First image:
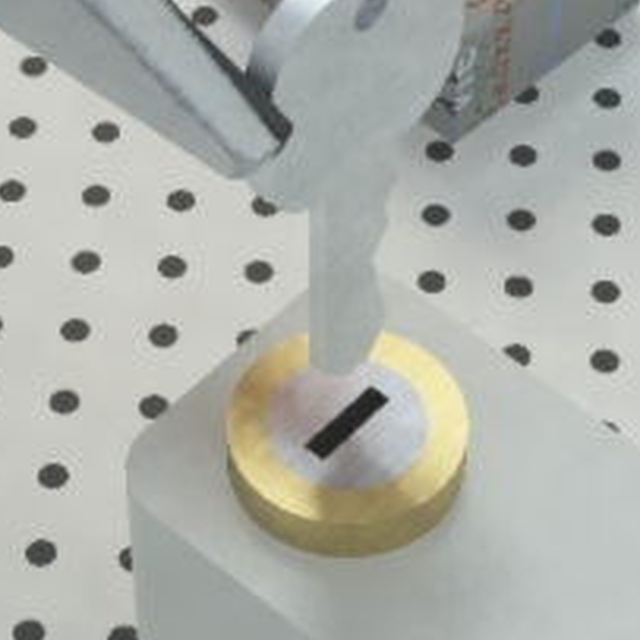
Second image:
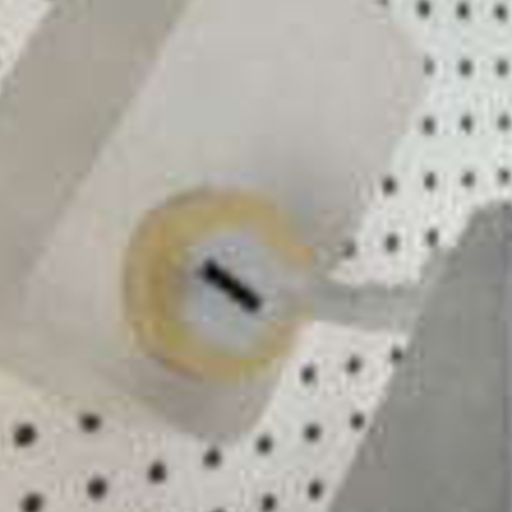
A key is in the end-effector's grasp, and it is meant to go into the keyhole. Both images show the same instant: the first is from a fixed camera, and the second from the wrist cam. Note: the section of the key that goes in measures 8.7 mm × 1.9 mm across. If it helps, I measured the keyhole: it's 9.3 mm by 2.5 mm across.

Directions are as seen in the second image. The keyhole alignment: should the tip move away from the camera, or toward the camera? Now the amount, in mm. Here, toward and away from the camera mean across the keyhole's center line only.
toward, 0.1 mm
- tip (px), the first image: [350, 360]
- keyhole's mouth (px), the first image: [347, 422]
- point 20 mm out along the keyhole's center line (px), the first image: [350, 285]
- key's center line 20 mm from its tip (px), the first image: [353, 214]
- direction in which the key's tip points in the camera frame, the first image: [-0.01, 0.64, 0.77]
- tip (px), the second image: [285, 292]
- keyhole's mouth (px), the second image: [231, 287]
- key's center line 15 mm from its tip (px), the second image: [376, 305]
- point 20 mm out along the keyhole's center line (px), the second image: [346, 302]
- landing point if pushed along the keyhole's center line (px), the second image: [232, 285]
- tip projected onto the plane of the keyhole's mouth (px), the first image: [348, 424]
